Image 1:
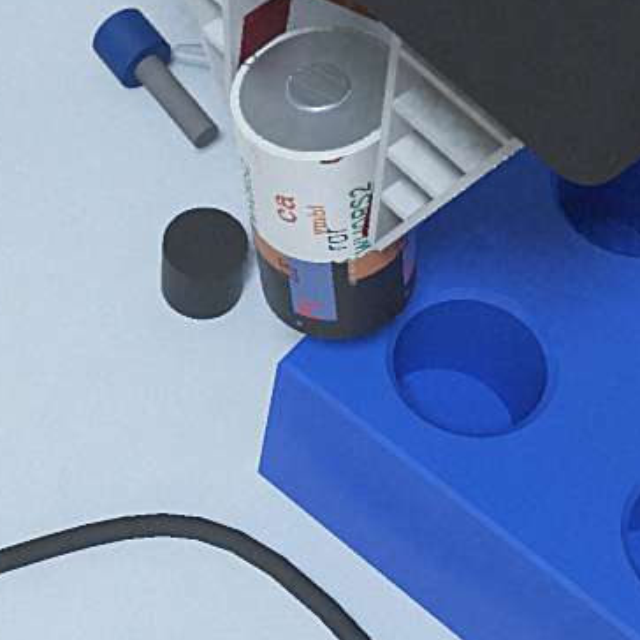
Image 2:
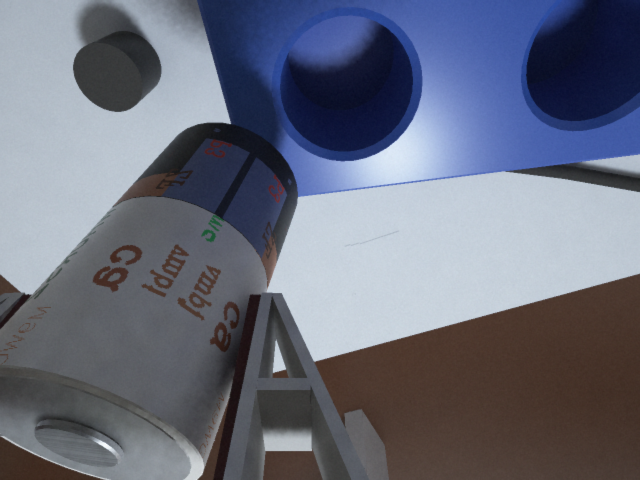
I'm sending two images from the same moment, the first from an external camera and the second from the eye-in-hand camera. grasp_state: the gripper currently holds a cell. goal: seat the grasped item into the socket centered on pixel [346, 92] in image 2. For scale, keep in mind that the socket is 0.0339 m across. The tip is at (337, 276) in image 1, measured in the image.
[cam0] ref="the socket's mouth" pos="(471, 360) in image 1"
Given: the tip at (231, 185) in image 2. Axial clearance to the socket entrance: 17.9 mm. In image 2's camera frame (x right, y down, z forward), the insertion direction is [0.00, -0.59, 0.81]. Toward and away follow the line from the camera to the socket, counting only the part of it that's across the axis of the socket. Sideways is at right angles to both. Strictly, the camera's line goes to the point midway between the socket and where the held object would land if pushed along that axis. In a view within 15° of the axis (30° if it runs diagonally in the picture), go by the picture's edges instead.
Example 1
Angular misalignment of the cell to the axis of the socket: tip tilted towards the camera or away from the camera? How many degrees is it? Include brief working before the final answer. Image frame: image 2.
Tip at (231, 185)
50 mm back along its center line: (125, 366)
If it were straight, that would be at (172, 353)
The difference has a component of 23.9 px away from the camera
At about 4.26 px/mm, that's 23.9 / 4.26 = 5.6 mm
Its back end leans asin(5.6 / 50) = 6° that way, so its tip points towards the camera
Answer: 6° towards

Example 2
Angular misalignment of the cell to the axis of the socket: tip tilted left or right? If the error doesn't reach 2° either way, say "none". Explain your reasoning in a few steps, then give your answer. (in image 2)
Tip at (231, 185)
50 mm back along its center line: (125, 366)
If it were straight, that would be at (172, 353)
The difference has a component of 51.5 px left
At about 6.97 px/mm, that's 51.5 / 6.97 = 7.4 mm
Its back end leans asin(7.4 / 50) = 9° that way, so its tip points right
Answer: right

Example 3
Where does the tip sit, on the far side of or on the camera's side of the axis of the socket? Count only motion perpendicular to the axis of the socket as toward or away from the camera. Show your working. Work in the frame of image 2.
Image 2: tip at (231, 185), socket at (346, 92)
Image 1: tip at (337, 276), socket at (471, 360)
Let g be the gap along the axis, d the offset away from image 2's camera, and s the offset to the right in image 2
s ≈ -24.7 mm
In image 2 it looks 15.5 mm out along the axis: 0.29 g + 0.89 d + 0.36 s = 15.5
In image 1 it looks 6.7 mm out along the axis: 0.5 g - 0.69 d - 0.51 s = 6.7
Solving: g = 18.0 mm, d = 21.6 mm
Answer: far side

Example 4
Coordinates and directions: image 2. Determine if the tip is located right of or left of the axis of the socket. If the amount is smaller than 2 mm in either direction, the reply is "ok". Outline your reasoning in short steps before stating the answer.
Tip at (231, 185), socket at (346, 92)
Gap along the axis ≈ 17.9 mm
Pushed straight in, it lands at (242, 154)
Its miss has a component of 94.0 px left
Scale that way ≈ 3.81 px/mm
Offset = 94.0 / 3.81 = 24.7 mm
Answer: left

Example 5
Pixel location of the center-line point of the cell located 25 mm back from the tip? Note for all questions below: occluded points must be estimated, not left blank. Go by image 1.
(330, 206)

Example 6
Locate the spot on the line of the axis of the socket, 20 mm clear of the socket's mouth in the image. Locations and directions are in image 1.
(489, 316)

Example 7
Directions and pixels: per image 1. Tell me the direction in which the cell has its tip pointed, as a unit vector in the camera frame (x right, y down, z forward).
[0.23, 0.54, 0.81]

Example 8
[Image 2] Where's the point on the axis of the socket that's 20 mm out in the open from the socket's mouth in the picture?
(351, 120)

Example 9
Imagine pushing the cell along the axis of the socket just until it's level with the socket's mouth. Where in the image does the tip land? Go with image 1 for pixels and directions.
(328, 316)

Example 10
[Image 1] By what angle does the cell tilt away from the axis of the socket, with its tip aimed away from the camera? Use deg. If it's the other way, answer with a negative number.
-1

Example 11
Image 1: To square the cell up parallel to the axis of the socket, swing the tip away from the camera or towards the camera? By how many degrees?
1° away
